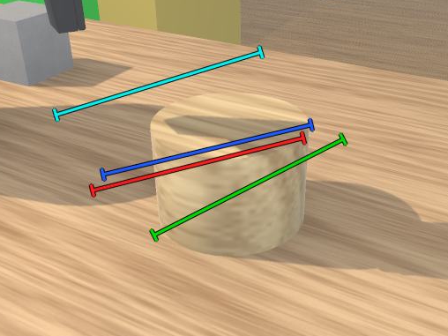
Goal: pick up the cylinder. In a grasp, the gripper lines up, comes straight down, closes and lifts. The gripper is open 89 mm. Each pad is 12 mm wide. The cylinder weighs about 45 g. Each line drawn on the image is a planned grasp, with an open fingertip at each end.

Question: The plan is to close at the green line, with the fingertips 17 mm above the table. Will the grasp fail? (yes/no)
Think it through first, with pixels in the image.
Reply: Open fingertips: (154, 235) and (343, 139)
Way in: clear.
The fingers overlap it by 18 mm from their tips.
Width at the pads: 49 mm
Once gripped, the pads press on it about 15° from head-on.
Weight: about 45 g
Center of mass: (231, 168), 13 mm horizontally from the middle of where it's gripped
The pads can hold that.
Answer: no
